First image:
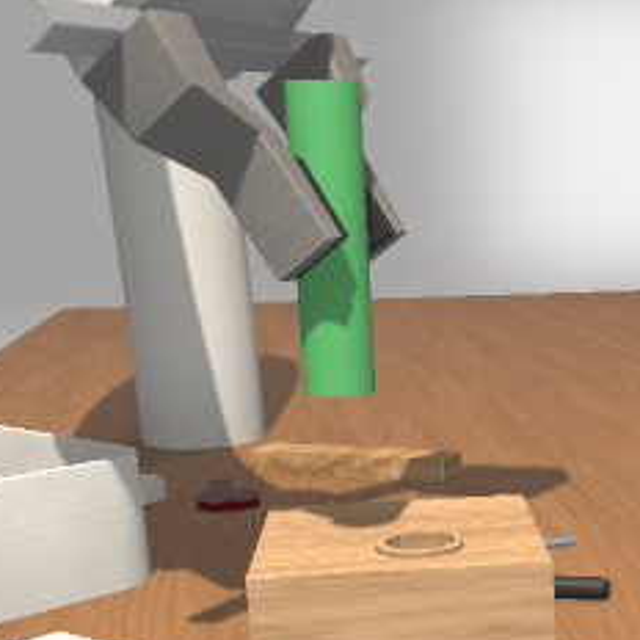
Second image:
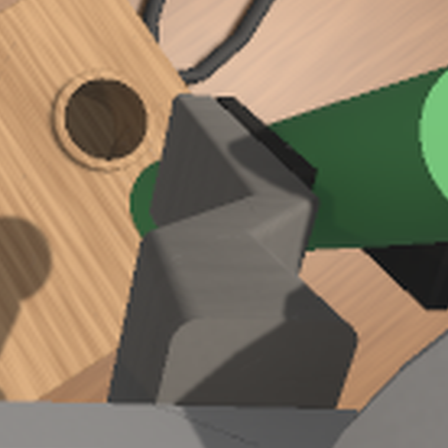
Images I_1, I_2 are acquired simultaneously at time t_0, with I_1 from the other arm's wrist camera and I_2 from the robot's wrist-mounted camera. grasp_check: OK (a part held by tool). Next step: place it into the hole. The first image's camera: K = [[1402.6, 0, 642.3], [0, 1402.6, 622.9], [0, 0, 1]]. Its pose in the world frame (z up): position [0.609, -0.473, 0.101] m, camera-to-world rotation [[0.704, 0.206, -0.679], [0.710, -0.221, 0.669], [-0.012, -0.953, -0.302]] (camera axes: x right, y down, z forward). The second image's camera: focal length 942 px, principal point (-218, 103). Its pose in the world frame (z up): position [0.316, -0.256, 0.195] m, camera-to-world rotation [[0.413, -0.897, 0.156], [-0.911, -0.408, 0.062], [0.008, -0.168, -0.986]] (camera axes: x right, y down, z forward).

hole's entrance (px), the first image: (419, 540)
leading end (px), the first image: (340, 391)
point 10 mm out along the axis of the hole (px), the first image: (416, 495)
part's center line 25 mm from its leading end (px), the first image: (333, 272)
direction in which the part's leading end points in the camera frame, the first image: [-0.01, 0.95, 0.32]
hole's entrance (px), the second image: (106, 119)
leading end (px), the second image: (180, 207)
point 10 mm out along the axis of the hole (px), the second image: (126, 110)
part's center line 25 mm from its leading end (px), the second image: (270, 189)
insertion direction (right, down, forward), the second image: [-0.01, 0.17, 0.99]
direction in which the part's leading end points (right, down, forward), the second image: [-0.02, 0.19, 0.98]
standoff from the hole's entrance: 31.3 mm
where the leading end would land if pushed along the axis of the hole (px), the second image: (106, 217)
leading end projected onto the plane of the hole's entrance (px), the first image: (351, 533)

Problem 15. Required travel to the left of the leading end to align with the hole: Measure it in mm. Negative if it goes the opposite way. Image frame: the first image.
-14.6

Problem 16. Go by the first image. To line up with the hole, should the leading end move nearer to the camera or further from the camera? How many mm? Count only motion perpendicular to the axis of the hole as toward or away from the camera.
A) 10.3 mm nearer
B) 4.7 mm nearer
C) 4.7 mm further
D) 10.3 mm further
A

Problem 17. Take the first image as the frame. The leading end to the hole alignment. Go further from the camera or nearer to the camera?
nearer

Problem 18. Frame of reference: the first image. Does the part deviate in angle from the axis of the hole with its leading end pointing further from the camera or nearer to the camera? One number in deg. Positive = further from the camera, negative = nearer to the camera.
1
